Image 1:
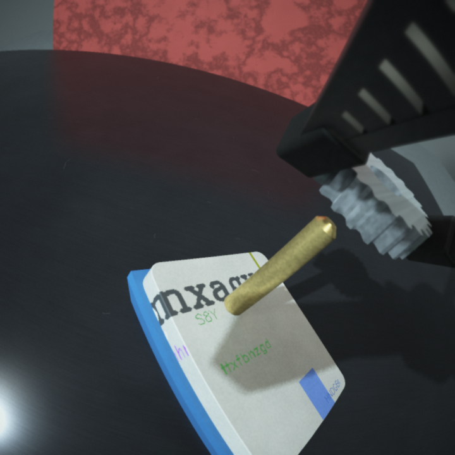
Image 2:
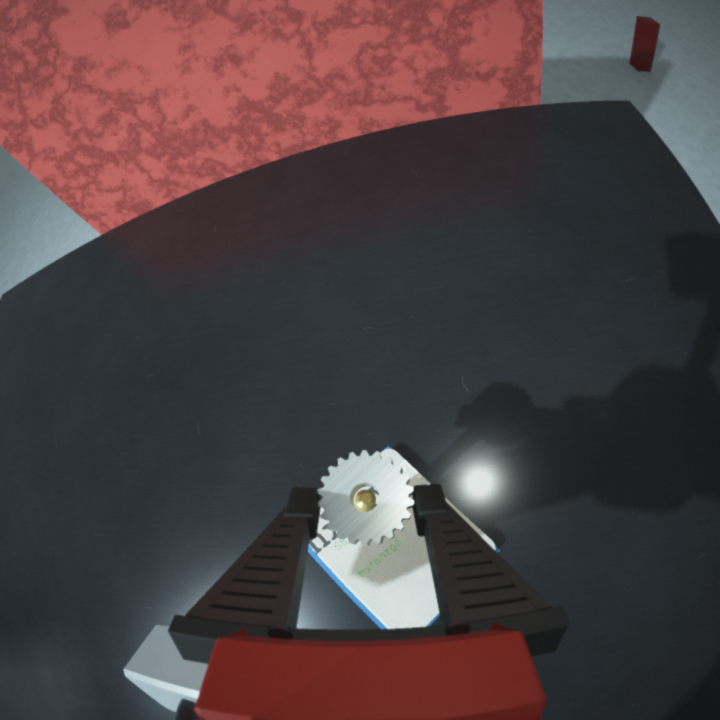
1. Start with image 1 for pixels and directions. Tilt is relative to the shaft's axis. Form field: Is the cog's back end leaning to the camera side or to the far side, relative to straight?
The back end leans 15° to the camera side.
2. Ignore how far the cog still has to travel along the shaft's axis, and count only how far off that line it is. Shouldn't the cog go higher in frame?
Yes
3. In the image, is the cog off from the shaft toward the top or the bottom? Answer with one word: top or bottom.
bottom
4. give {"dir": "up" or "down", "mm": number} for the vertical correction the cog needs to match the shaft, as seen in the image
{"dir": "up", "mm": 2.4}
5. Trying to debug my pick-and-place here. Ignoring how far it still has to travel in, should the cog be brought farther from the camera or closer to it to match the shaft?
Farther
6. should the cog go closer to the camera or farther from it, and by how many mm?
farther from the camera, 3.4 mm
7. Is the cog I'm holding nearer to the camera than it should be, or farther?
It's nearer than it should be.
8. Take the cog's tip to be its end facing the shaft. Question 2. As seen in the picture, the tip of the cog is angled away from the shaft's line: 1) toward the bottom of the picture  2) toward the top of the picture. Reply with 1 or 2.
1
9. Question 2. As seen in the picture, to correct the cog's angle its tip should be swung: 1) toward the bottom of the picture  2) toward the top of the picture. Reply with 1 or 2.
2
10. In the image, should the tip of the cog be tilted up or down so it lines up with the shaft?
up
